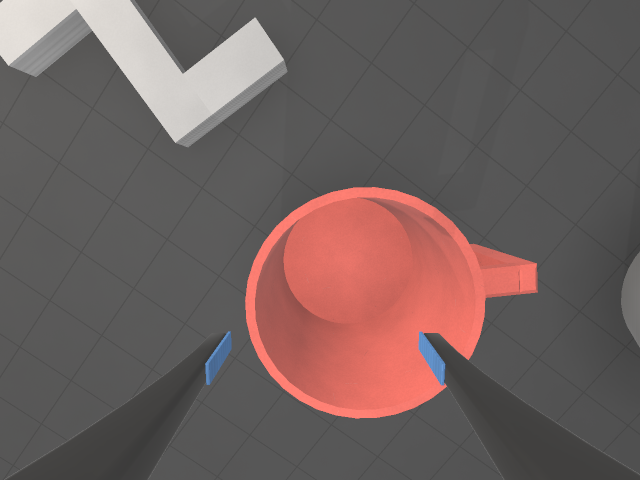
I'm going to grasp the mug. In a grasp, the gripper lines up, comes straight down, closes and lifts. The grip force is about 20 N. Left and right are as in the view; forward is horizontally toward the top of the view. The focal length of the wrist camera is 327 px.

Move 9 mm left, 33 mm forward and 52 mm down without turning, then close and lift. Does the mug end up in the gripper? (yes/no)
yes

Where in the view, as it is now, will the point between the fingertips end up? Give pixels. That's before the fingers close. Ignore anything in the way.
(305, 229)

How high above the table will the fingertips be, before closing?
47 mm
